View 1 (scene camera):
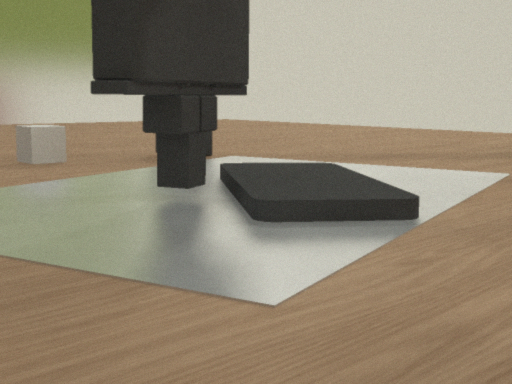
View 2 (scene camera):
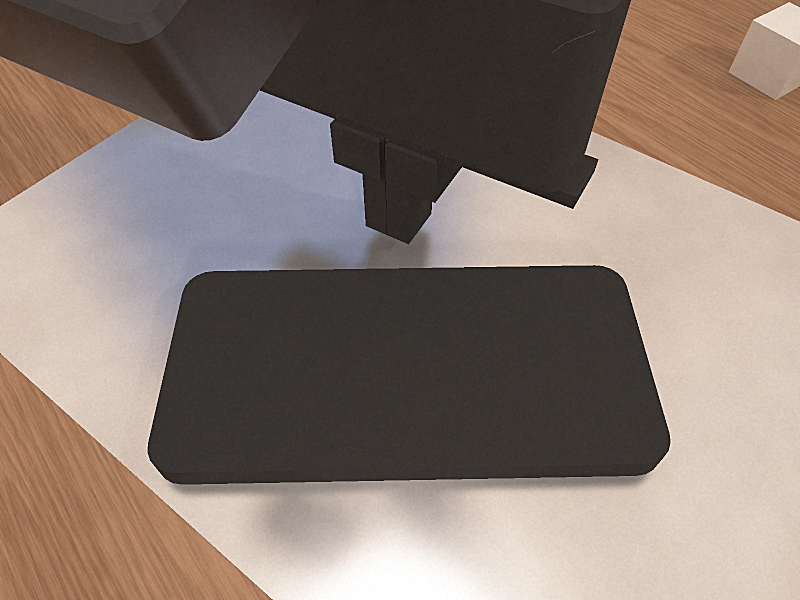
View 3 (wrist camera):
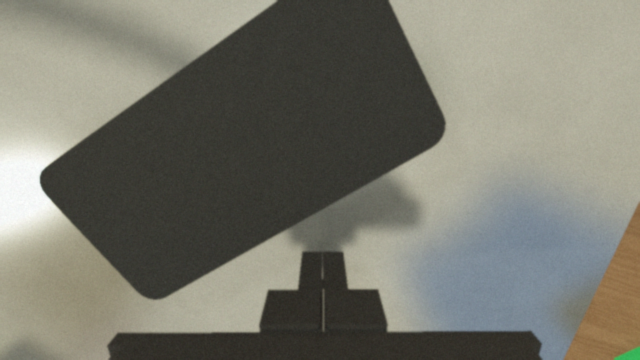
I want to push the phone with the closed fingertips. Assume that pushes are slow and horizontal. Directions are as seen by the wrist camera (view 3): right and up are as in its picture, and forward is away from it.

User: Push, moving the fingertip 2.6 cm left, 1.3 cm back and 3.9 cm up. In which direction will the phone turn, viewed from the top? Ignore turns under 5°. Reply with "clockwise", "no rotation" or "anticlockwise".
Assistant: no rotation

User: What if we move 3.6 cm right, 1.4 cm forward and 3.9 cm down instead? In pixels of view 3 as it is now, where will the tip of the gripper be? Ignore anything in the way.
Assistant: (390, 335)
